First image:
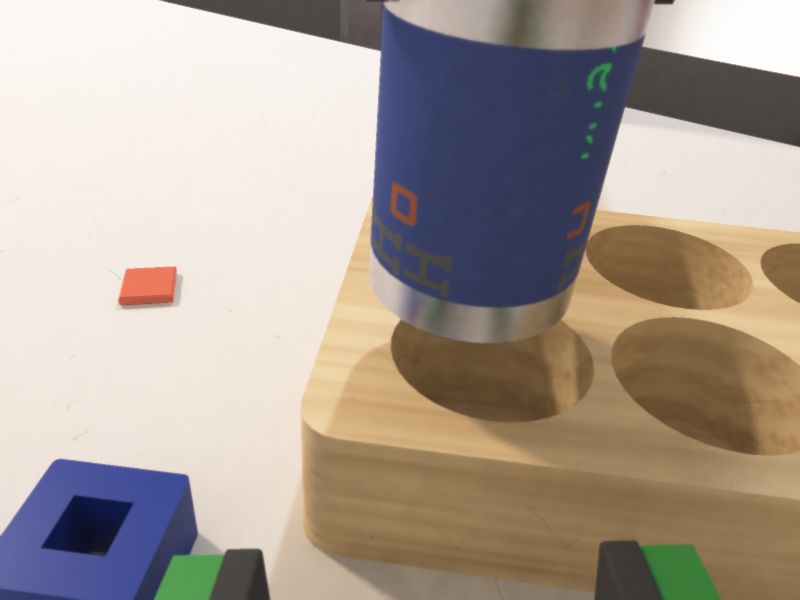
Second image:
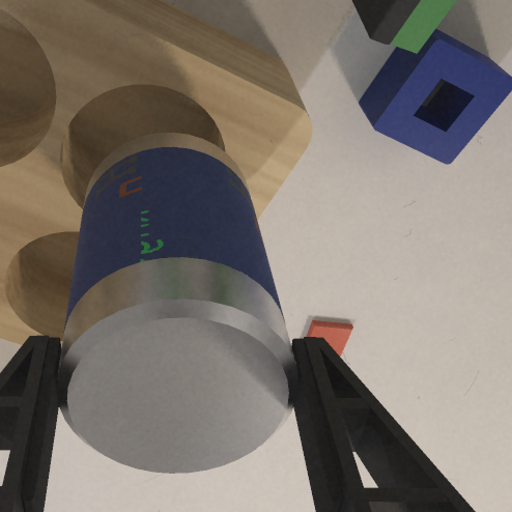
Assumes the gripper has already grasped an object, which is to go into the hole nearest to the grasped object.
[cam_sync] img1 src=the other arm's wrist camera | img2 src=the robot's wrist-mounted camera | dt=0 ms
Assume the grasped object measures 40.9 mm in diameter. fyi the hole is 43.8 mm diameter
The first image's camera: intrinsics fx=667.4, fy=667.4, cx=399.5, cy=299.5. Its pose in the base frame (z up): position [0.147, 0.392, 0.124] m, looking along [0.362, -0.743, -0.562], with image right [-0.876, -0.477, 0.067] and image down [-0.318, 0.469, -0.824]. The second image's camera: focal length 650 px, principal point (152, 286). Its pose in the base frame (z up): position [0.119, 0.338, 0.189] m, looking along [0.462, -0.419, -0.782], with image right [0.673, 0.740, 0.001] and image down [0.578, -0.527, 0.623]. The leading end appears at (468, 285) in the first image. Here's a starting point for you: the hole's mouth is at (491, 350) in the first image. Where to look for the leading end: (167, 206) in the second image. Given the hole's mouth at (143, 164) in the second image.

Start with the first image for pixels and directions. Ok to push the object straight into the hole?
No. Tilt the object's back end 2° further from the camera, pivoting on its leading end. Move the object 7.0 mm to the right. Then push it straight in.
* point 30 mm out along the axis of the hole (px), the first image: (514, 227)
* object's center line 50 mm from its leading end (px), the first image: (509, 31)
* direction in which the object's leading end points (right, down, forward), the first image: [-0.07, 0.80, 0.59]
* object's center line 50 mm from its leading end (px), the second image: (174, 338)
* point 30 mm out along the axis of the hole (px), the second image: (141, 227)
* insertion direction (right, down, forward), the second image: [0.00, -0.62, 0.78]
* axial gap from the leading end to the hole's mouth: 15.4 mm
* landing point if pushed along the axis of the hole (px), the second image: (166, 176)
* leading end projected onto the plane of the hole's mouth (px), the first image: (459, 344)
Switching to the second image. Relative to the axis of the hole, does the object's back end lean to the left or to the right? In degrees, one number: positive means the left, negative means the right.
0
